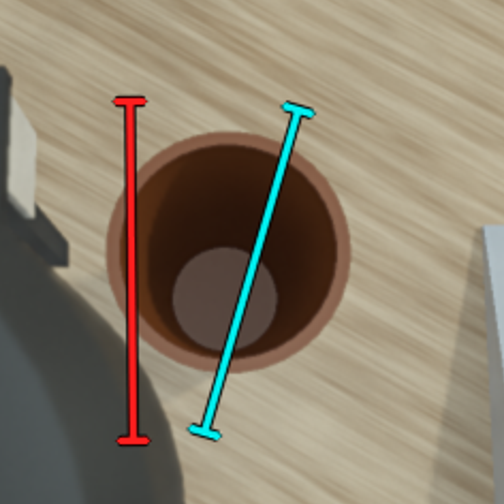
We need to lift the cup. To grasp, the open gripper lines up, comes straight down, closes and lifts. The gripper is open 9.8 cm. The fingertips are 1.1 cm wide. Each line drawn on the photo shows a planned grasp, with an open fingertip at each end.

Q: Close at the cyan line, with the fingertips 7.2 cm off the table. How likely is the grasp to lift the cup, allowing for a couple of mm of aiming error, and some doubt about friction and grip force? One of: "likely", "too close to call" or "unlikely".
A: likely
